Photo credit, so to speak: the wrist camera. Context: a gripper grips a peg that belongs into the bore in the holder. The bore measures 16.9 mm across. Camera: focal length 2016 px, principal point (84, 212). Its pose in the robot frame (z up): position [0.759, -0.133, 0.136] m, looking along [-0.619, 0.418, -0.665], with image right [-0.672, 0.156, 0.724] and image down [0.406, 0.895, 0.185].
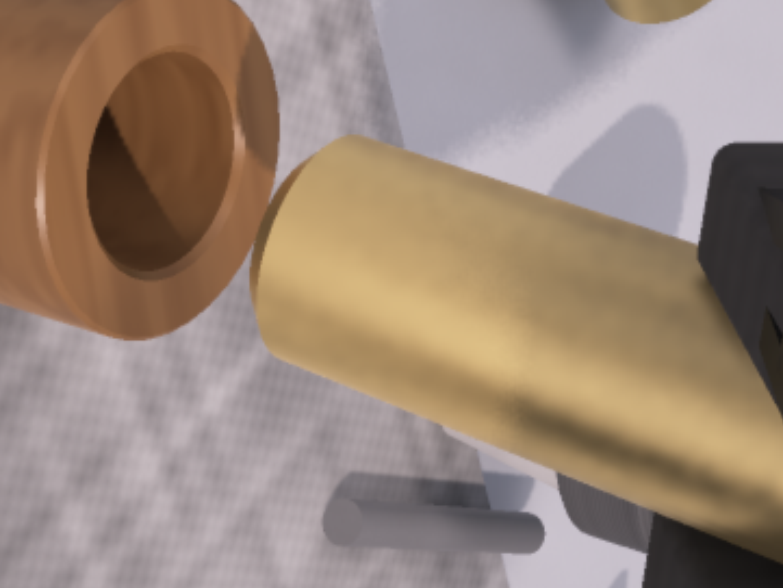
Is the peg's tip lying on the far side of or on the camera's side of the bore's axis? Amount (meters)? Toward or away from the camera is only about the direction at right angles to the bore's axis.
camera's side, 0.002 m

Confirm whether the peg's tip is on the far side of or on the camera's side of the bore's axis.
camera's side

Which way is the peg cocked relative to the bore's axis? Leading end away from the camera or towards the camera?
towards
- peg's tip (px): (300, 240)

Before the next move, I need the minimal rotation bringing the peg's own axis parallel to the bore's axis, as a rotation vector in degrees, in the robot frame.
[9, 3, 0]
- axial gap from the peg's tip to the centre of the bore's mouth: 0.015 m

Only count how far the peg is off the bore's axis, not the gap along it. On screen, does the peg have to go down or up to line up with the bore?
Up

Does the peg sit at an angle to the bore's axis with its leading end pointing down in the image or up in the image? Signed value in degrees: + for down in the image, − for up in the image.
-6

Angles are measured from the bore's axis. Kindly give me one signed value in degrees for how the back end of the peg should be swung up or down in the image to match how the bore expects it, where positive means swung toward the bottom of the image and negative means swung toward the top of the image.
-6°
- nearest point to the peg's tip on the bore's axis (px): (323, 198)
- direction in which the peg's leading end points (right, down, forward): [-0.78, -0.30, 0.55]
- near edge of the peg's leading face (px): (257, 232)
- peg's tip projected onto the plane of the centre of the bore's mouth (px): (146, 202)

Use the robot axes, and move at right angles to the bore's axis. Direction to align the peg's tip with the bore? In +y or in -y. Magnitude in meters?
-y, 0.002 m

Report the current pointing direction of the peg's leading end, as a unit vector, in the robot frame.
[0.06, -0.16, -0.99]
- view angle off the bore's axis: 50 degrees
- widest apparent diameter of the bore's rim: 222 px
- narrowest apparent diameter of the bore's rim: 142 px
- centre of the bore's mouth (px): (169, 163)

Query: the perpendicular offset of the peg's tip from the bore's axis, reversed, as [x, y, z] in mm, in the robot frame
[-3.0, -1.9, 0.0]
